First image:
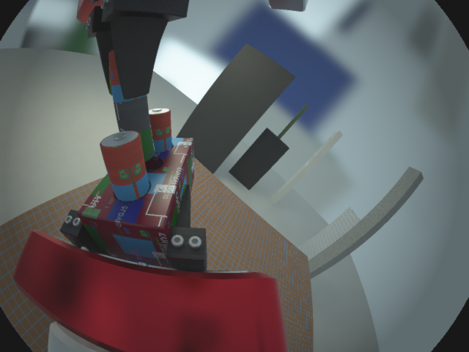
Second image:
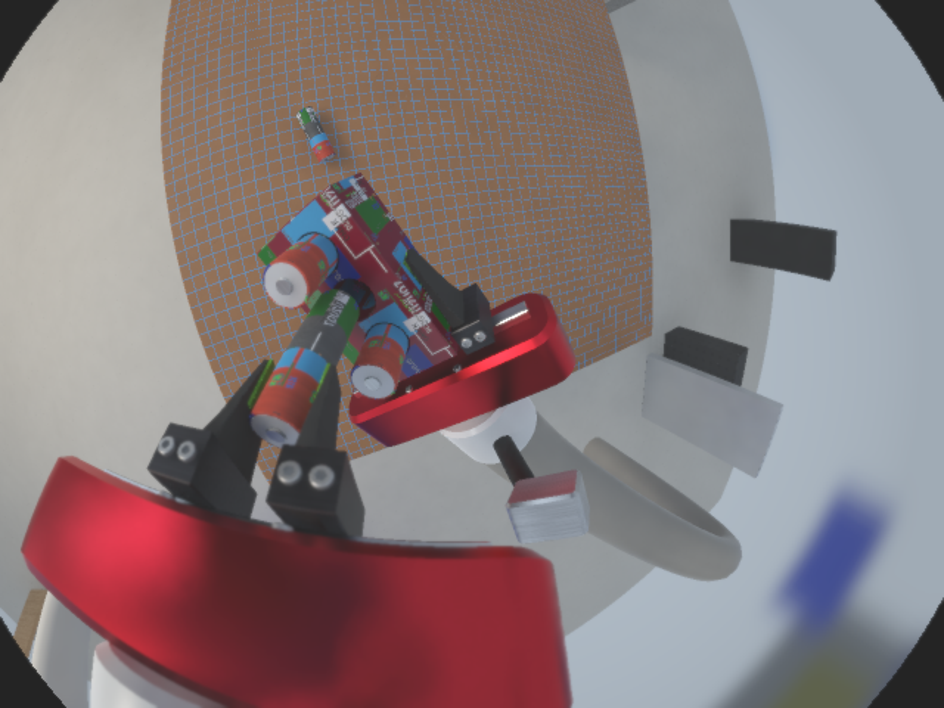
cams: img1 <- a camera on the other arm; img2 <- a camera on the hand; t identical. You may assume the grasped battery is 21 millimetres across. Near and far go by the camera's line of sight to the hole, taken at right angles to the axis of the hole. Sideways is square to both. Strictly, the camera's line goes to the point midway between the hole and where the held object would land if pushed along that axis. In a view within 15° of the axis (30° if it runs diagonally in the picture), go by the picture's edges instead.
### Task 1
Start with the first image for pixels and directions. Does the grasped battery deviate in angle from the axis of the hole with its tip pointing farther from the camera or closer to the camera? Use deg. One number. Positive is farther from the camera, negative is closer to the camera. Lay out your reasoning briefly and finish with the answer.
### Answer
If it were straight, the grasped battery would be seen about 65° from end-on
It's seen about 62° from end-on
Its rear end leans 65 - 62 = 3° closer to the camera, so its tip points farther from the camera
Final answer: 3

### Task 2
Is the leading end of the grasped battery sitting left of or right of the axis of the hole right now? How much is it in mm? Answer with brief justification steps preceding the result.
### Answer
Tip at x=140, y=155, hole at x=147, y=163
Gap along the axis ≈ 4.9 mm
Pushed straight in, it lands at x=142, y=161
Its miss has a component of 5.5 px left
Scale that way ≈ 1.39 px/mm
Offset = 5.5 / 1.39 = 4.0 mm
Final answer: 4.0 mm left

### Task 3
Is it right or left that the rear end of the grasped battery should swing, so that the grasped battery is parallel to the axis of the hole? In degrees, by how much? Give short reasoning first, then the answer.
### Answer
Tip at x=140, y=155
30 mm back along its center line: x=132, y=113
If it were straight, that would be at x=135, y=112
The difference has a component of 2.8 px left
At about 1.57 px/mm, that's 2.8 / 1.57 = 1.8 mm
Its rear end leans asin(1.8 / 30) = 3° that way, so its tip points right
Final answer: 3° right

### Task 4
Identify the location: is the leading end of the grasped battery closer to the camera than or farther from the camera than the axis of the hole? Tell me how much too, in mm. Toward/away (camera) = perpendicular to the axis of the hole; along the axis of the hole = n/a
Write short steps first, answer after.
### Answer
The first image: tip at x=140, y=155, hole at x=147, y=163
The second image: tip at x=338, y=308, hole at x=352, y=300
Let g be the gap along the axis, d the offset away from the first image's camera, and s the offset to the right in the first image
s ≈ -4.0 mm
In the first image it looks 6.3 mm out along the axis: 0.88 g + 0.47 d + 0.01 s = 6.3
In the second image it looks -3.8 mm across the axis (right is positive): -0.99 d - 0.12 s = -3.8
Solving: g = 4.9 mm, d = 4.3 mm
Final answer: 4.3 mm farther
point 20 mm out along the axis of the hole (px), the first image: x=143, y=135
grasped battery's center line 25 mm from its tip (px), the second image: x=319, y=343
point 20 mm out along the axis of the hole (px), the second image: x=338, y=323
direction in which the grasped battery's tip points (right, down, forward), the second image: [0.02, -0.65, 0.76]
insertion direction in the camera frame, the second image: [0.03, -0.60, 0.80]
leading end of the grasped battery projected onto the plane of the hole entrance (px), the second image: x=341, y=303

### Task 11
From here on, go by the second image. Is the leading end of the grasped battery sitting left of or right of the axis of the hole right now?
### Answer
left

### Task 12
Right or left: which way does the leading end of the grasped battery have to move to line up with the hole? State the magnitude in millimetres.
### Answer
3.7 mm right
